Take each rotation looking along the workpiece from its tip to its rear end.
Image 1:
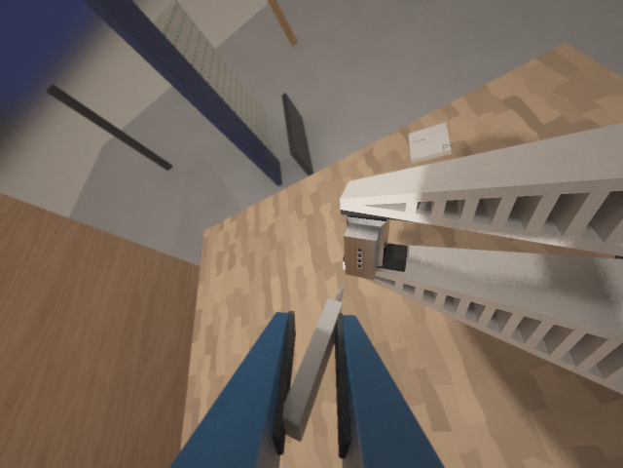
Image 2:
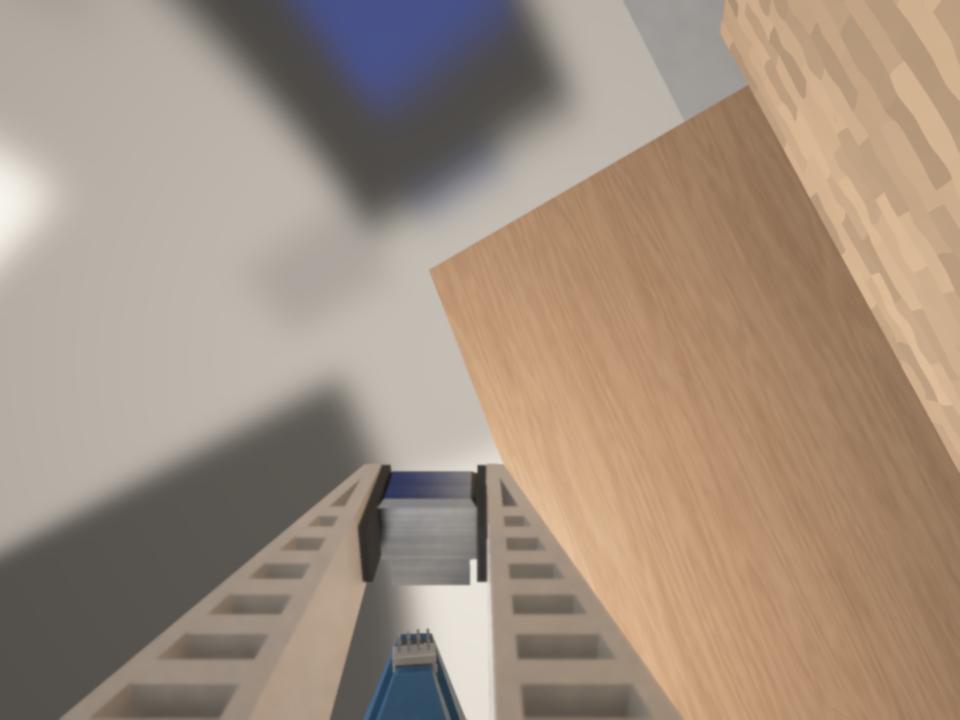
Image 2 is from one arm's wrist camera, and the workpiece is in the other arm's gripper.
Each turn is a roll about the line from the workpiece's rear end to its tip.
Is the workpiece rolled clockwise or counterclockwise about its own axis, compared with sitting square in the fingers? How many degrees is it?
1.1° clockwise
